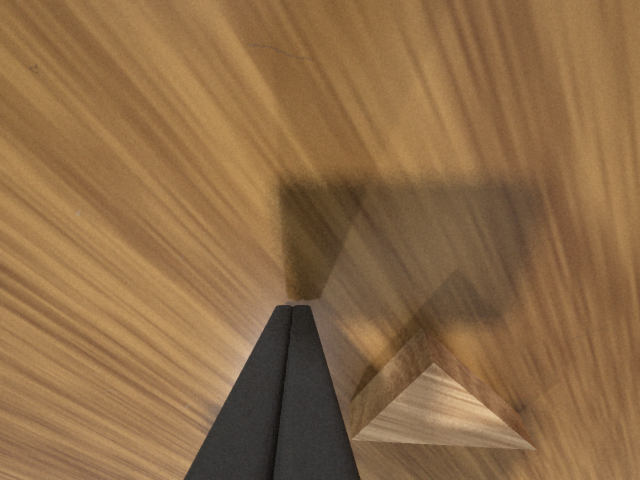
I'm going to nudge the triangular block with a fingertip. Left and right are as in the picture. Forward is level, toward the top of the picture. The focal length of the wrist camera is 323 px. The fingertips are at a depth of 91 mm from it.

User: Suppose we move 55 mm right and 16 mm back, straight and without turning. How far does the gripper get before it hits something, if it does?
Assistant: About 29 mm

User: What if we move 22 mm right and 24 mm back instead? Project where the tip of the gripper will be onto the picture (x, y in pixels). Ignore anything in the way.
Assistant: (366, 376)

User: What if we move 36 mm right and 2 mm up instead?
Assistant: (426, 328)

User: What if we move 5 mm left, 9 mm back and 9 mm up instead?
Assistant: (275, 369)

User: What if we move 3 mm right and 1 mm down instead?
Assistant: (305, 319)
